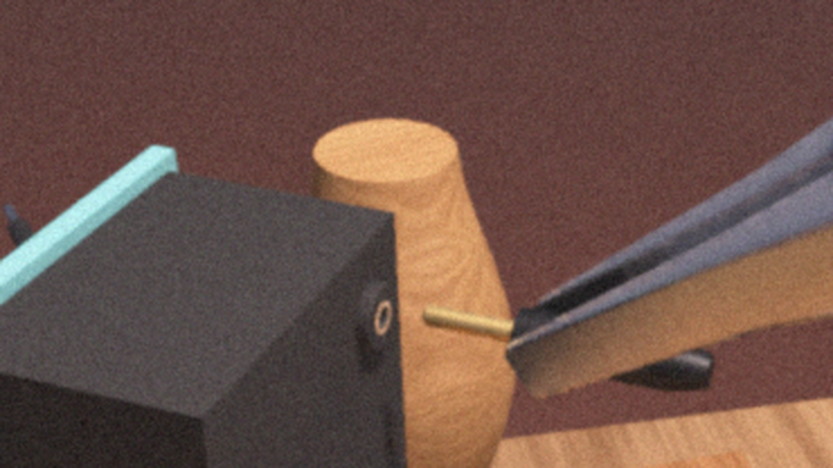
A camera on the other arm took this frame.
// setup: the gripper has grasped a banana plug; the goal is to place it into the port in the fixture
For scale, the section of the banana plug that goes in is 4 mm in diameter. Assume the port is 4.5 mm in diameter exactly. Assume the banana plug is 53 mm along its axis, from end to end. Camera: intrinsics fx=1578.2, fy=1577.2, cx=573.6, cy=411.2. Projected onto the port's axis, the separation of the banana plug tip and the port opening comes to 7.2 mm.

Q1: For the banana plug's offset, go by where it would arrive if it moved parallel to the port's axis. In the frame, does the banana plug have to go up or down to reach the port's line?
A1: It has to go down in the frame.
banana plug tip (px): (425, 314)
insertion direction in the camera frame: [-0.95, -0.20, 0.25]
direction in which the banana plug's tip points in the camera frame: [-0.95, -0.20, 0.25]
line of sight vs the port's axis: 68 degrees
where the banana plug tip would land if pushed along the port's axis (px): (388, 307)
